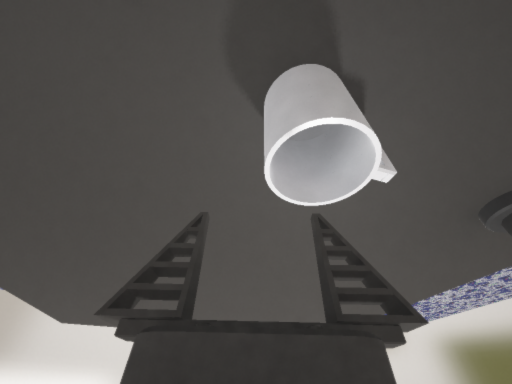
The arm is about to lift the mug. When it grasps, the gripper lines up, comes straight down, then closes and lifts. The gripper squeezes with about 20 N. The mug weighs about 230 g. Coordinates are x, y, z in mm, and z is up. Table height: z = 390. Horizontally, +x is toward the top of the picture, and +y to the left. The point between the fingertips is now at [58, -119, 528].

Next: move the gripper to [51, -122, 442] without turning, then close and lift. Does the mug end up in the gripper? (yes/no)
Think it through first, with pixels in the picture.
Open fingertips: [230, 138] and [297, 139]
Their height above the table: 52 mm
Way in: clear.
The fingers overlap it by 42 mm from their tips.
Width at the pads: 4 mm
Once gripped, the pads press on it about 5° from head-on.
Weight: about 230 g
Center of mass: [315, 131], 44 mm horizontally from the middle of where it's gripped
The pads can hold that.
Answer: yes

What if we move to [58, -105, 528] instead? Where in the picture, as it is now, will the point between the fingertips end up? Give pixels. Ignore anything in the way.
[233, 214]

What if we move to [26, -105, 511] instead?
[239, 222]

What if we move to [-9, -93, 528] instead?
[225, 266]

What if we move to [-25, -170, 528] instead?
[320, 276]

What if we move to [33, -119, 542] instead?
[259, 259]

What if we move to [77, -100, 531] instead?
[220, 195]

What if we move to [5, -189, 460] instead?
[334, 192]

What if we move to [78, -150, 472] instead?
[307, 130]
